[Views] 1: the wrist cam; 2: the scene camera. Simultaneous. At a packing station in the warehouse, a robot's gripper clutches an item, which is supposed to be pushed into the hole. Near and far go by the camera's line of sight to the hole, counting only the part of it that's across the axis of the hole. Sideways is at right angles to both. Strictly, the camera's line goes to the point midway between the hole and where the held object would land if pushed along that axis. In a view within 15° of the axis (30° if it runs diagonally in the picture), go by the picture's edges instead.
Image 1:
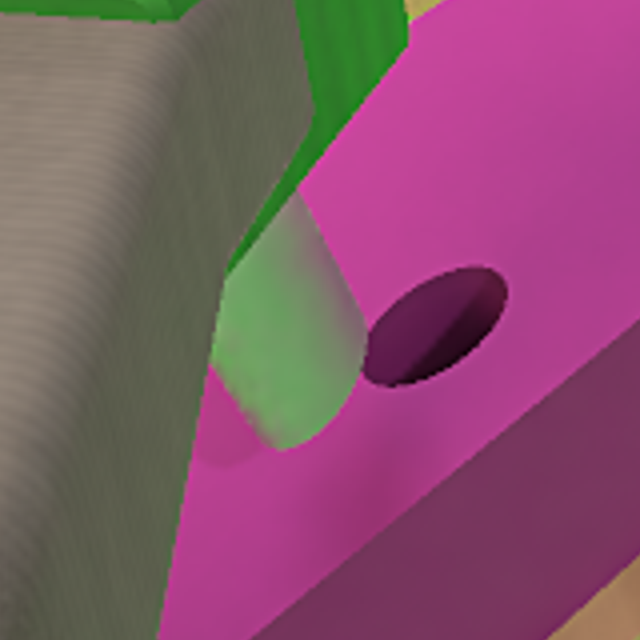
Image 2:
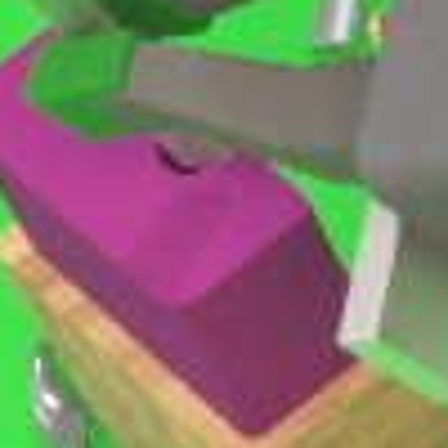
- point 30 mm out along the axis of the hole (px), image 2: (112, 31)

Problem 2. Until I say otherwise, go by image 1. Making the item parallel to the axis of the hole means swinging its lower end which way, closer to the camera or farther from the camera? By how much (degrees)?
8° farther

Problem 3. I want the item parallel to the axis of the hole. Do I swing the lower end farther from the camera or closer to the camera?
farther
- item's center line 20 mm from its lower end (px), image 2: (145, 90)
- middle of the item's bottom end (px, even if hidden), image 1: (313, 376)

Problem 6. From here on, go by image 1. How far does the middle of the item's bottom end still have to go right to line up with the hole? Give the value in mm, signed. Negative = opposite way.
+7

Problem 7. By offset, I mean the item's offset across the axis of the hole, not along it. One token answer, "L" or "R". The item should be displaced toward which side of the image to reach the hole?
R

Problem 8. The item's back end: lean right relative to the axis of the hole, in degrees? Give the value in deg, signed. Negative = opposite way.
-7
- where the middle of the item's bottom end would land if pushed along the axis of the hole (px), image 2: (218, 178)
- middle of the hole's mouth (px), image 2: (180, 154)

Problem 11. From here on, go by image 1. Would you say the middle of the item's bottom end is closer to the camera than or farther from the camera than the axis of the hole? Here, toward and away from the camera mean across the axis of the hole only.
closer

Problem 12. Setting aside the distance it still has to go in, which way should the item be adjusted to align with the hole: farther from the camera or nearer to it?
Farther
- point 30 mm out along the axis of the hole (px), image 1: (371, 39)
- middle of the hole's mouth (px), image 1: (434, 325)

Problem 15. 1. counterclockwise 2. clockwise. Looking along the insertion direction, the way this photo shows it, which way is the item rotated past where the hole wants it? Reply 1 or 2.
1

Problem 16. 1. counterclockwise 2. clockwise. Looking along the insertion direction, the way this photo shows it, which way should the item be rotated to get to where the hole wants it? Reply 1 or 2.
2
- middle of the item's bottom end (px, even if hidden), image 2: (204, 153)
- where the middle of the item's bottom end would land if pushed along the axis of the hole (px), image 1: (329, 425)

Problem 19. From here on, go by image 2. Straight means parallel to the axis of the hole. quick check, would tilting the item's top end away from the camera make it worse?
no

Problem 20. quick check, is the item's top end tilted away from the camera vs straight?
no
